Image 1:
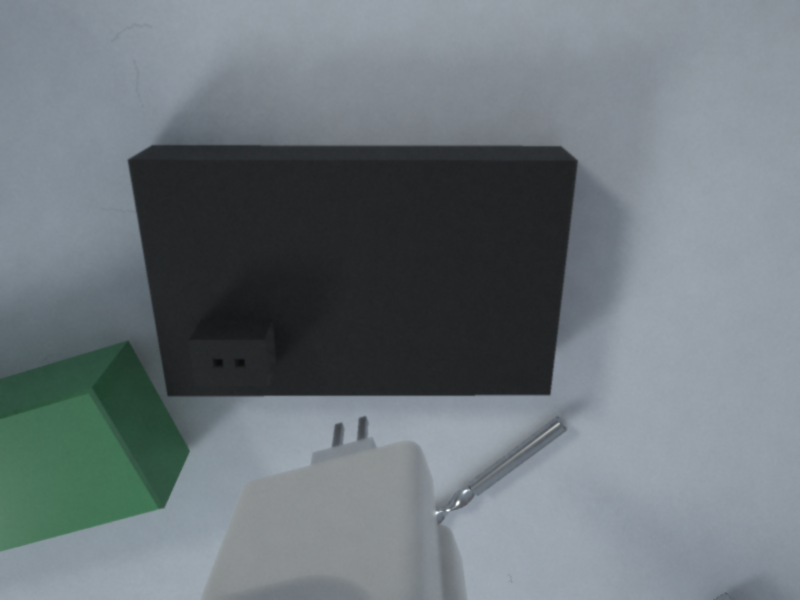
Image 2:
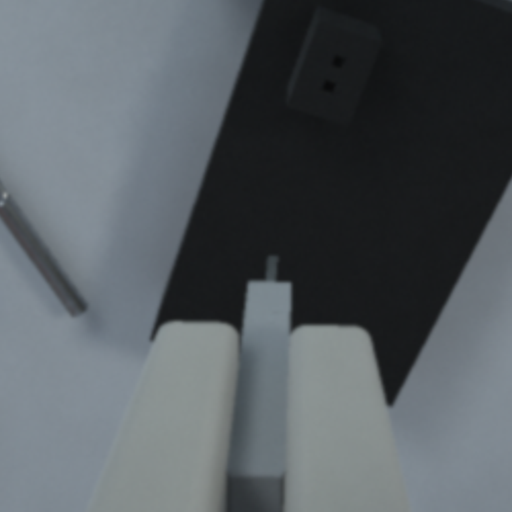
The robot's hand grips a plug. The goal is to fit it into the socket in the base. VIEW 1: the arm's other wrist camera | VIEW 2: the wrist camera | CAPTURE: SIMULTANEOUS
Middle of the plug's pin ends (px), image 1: (351, 423)
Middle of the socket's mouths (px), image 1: (229, 363)
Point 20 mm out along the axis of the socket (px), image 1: (194, 439)
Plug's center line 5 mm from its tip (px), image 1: (349, 445)
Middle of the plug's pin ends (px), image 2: (272, 272)
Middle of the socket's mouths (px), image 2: (333, 75)
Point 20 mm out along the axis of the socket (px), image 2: (340, 140)
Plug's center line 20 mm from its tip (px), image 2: (263, 393)
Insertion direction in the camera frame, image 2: [-0.01, -0.41, 0.91]
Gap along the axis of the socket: 15 mm
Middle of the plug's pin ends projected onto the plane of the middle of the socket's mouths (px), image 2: (276, 207)
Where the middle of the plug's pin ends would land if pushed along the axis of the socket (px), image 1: (357, 366)
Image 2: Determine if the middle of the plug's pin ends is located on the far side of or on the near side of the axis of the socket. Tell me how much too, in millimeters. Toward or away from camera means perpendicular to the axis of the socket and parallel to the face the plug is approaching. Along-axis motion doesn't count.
19 mm to the far side
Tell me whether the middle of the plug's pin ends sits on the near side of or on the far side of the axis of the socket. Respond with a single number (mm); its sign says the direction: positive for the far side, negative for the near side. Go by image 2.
19
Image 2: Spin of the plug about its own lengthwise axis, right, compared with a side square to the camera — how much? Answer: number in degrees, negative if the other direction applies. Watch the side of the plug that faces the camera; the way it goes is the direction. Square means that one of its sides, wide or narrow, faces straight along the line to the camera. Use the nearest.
-2.4
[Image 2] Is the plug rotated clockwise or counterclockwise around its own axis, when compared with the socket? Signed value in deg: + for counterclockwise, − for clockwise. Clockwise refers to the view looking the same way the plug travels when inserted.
17.6
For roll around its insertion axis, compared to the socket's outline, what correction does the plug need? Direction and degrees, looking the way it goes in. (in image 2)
Clockwise 17.6°
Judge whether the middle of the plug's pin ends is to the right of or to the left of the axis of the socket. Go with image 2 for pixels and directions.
Left
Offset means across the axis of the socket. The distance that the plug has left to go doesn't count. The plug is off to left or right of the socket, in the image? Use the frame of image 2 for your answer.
Left
